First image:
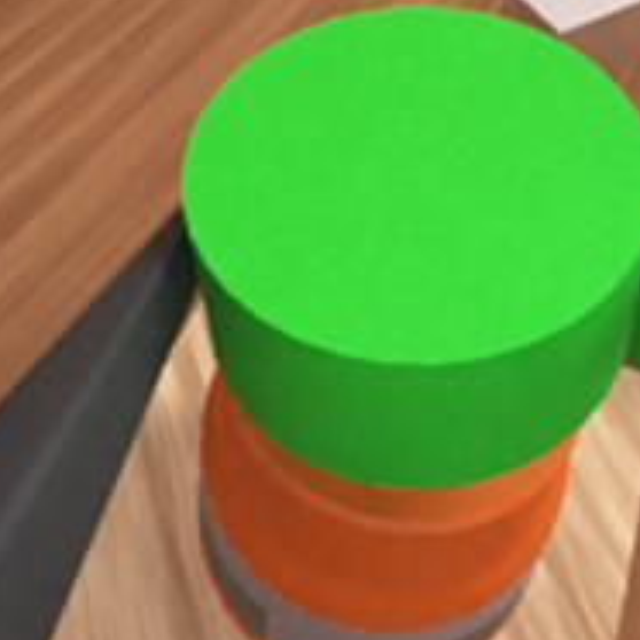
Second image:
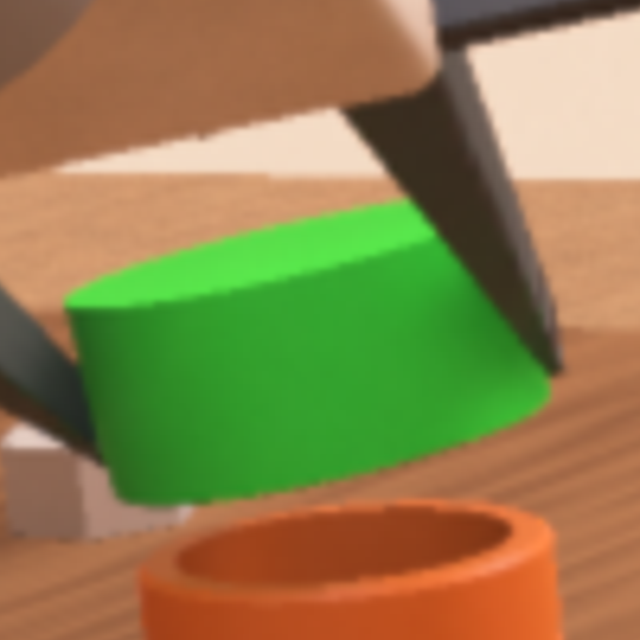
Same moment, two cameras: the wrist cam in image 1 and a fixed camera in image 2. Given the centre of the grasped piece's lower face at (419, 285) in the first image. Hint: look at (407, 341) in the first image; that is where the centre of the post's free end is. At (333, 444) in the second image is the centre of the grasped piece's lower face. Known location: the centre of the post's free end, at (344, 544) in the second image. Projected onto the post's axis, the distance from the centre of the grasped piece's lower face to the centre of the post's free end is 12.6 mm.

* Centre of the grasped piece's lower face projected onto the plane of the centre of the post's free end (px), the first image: (406, 340)
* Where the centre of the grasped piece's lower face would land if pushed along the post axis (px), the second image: (343, 544)
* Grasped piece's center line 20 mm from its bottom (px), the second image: (294, 285)
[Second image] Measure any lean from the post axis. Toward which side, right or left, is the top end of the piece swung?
left
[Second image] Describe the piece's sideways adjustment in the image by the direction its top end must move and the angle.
Right, 8°
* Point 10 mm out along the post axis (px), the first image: (417, 298)
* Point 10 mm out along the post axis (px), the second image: (336, 465)
